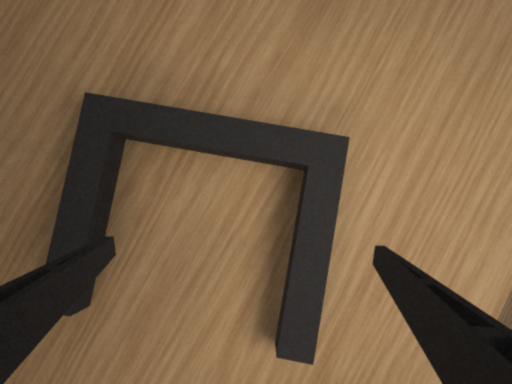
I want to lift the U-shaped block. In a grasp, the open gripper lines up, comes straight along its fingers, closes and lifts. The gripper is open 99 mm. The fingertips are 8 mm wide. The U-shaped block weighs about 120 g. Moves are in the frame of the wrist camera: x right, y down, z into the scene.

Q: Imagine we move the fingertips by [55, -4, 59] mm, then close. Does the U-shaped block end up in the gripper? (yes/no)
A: yes

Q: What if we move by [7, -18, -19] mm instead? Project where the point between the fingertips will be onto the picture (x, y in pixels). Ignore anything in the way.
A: [262, 204]

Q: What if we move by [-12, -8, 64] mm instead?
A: [227, 214]

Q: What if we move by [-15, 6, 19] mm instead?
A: [211, 254]

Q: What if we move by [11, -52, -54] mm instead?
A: [286, 41]

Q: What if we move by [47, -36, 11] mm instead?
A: [356, 158]

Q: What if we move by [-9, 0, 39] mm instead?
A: [228, 235]
